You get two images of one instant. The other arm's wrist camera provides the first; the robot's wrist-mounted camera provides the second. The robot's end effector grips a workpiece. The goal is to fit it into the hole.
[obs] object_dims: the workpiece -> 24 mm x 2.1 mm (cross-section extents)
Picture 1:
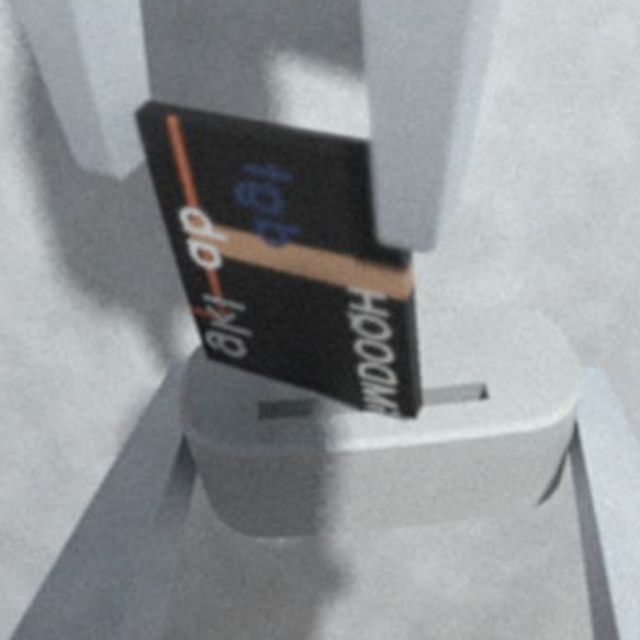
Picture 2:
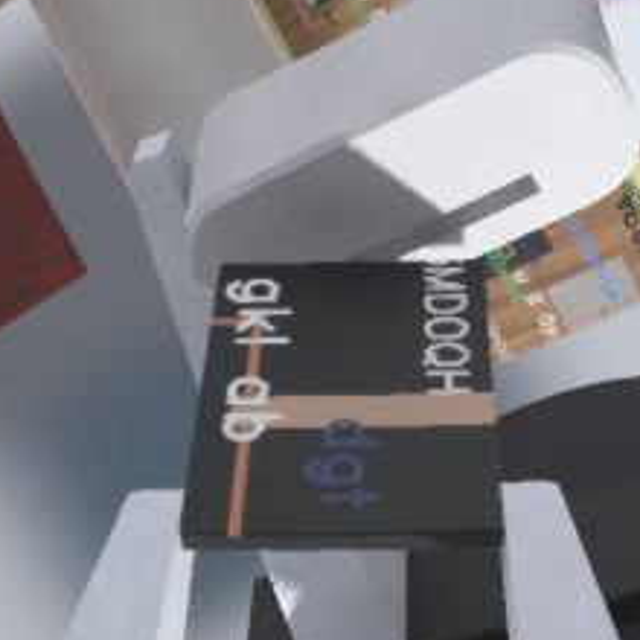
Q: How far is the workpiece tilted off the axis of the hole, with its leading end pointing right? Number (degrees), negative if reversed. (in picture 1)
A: 3
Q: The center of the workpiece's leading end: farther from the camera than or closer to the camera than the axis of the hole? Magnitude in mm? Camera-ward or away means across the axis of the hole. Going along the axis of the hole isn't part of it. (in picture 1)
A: Farther, 1.5 mm
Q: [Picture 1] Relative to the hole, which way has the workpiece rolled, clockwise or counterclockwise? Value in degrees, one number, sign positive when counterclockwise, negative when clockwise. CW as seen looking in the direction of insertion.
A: -27
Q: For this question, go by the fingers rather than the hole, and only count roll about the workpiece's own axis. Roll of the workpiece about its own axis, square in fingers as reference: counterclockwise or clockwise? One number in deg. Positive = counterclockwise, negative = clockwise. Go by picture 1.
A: 0
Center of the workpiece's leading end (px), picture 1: (310, 383)
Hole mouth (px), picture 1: (372, 402)
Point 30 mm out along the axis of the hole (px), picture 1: (361, 172)
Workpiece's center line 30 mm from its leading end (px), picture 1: (262, 147)
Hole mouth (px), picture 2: (418, 237)
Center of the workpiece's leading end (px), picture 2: (351, 269)
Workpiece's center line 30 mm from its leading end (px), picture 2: (341, 522)
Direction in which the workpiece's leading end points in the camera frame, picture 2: [-0.02, -0.51, 0.86]
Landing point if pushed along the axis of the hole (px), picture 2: (351, 254)
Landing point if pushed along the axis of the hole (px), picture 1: (312, 396)
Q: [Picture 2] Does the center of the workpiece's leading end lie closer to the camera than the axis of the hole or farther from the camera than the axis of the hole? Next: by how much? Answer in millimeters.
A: Farther, 1.5 mm
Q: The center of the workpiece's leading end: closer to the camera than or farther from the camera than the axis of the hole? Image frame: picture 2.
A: Farther
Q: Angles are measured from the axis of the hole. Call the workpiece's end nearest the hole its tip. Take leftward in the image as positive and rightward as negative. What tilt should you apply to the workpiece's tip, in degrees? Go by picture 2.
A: 3°
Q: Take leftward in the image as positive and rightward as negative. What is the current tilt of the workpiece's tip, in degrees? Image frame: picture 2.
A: -3°
